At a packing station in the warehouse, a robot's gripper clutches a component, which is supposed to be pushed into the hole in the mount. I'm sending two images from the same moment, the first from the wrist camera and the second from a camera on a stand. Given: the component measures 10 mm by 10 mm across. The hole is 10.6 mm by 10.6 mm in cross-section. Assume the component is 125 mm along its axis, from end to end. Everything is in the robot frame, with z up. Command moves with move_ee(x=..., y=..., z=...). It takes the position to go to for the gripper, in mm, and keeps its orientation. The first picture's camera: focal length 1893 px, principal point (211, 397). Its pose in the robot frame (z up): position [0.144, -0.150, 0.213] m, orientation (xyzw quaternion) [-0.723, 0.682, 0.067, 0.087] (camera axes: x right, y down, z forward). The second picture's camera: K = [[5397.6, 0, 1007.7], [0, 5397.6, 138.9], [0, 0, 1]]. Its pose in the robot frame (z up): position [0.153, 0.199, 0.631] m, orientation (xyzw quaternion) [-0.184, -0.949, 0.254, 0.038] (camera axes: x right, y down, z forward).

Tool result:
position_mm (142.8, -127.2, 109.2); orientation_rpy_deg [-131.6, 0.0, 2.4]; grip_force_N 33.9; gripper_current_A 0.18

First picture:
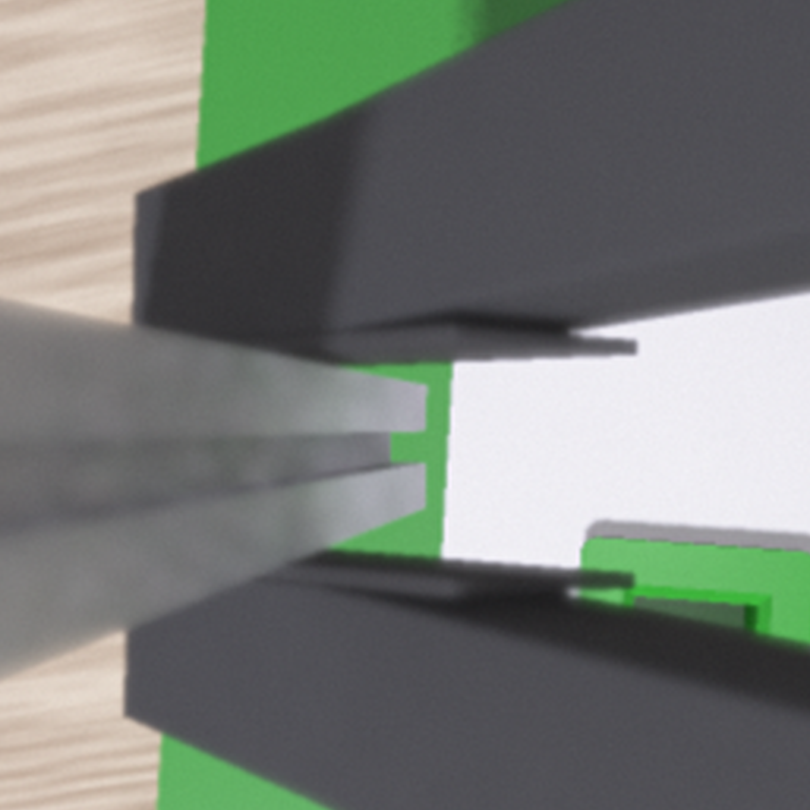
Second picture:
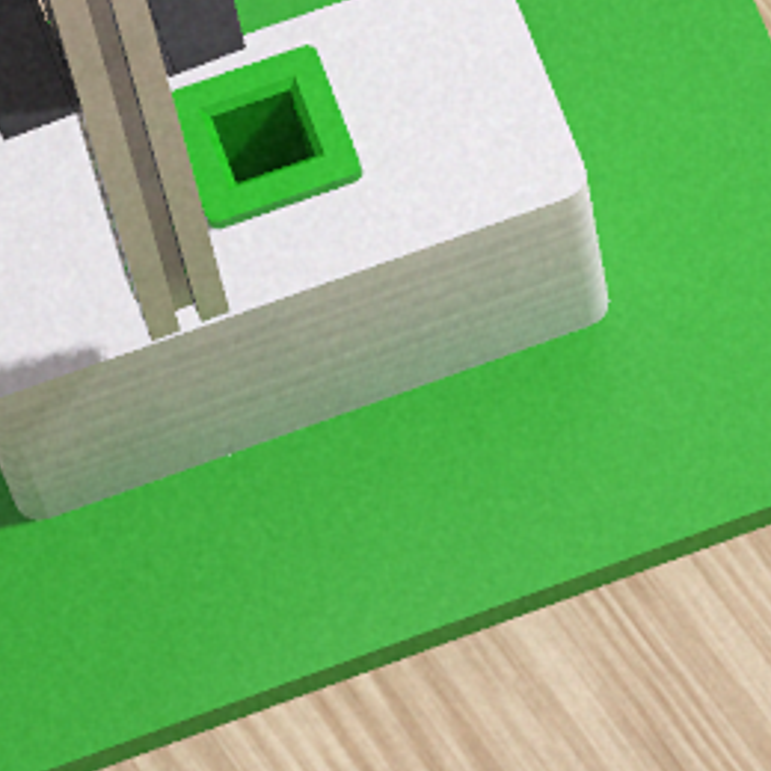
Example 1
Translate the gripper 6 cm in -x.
move_ee(x=82.8, y=-127.2, z=109.2)
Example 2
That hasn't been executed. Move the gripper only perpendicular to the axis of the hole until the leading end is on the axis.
move_ee(x=125.7, y=-154.9, z=109.2)
